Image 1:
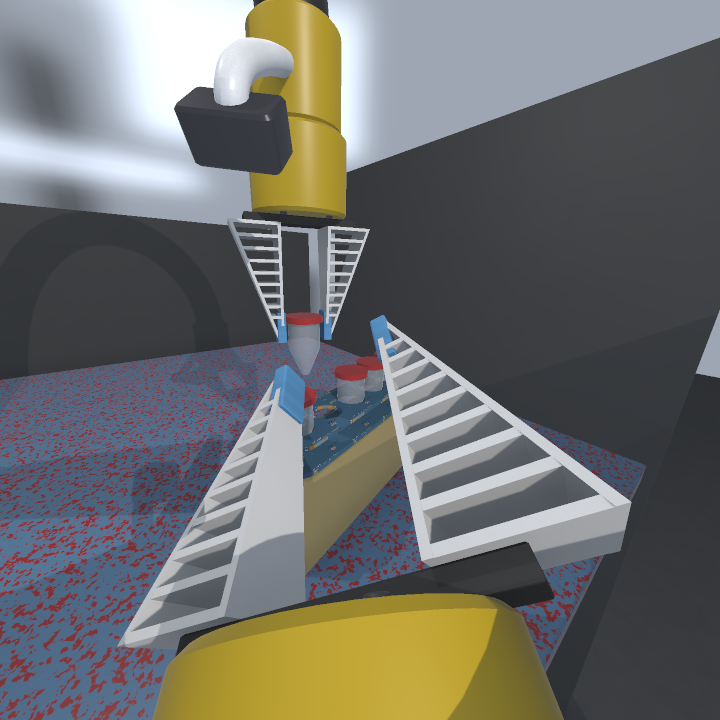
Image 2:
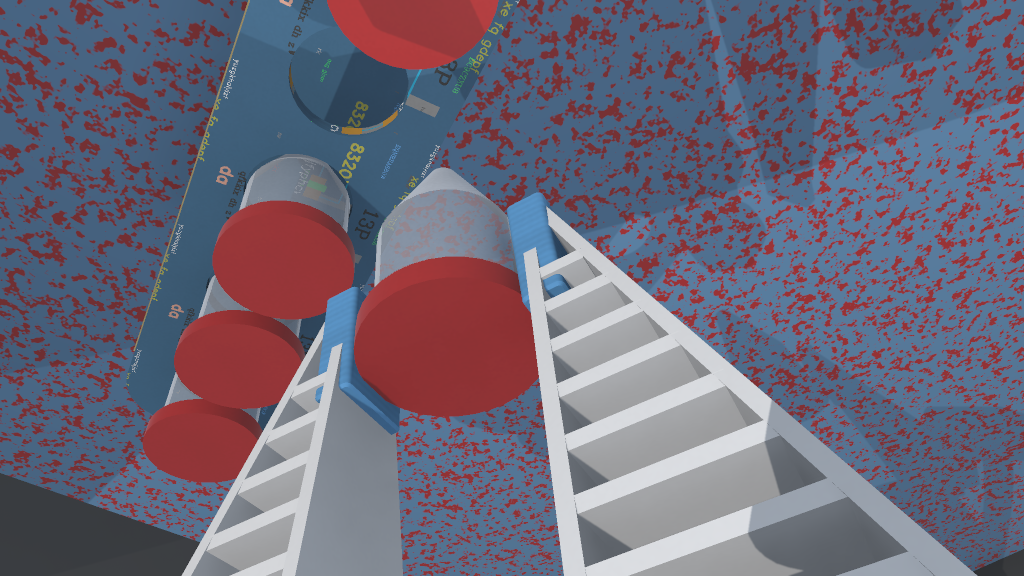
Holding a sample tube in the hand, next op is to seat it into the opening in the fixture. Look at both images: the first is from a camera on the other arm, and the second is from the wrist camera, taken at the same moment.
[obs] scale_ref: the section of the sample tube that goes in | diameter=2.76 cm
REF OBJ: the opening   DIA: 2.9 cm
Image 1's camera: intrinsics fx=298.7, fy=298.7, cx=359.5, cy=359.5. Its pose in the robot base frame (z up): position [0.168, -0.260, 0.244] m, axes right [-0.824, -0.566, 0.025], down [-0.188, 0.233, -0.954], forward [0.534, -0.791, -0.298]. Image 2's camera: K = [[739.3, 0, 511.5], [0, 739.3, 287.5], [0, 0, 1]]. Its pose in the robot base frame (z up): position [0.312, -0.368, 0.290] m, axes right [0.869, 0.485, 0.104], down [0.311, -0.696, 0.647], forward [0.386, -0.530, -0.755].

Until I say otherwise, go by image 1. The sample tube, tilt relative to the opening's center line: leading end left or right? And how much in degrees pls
0.0 degrees

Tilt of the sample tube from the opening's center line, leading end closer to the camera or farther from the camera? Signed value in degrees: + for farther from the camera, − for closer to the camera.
0.0

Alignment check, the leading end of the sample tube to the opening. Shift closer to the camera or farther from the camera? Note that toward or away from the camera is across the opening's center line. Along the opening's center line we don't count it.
closer

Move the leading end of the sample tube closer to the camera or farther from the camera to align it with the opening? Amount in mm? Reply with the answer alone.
closer, 13.8 mm

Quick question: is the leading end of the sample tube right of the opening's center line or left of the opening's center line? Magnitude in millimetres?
left, 18.7 mm

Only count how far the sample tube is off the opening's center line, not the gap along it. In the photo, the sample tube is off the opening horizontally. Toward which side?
The left side
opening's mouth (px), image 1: (326, 411)
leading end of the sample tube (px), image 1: (305, 373)
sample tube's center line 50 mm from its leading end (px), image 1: (303, 319)
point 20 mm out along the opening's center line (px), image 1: (326, 391)
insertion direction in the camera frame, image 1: [-0.02, 0.95, 0.30]
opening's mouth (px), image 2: (349, 84)
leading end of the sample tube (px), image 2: (443, 180)
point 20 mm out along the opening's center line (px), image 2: (343, 122)
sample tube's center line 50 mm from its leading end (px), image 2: (452, 336)
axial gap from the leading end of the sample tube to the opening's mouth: 32.4 mm
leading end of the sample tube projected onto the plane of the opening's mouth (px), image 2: (438, 113)
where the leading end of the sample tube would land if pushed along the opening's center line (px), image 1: (306, 405)

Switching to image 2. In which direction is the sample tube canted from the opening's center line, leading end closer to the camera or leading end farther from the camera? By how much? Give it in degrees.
0.0 degrees
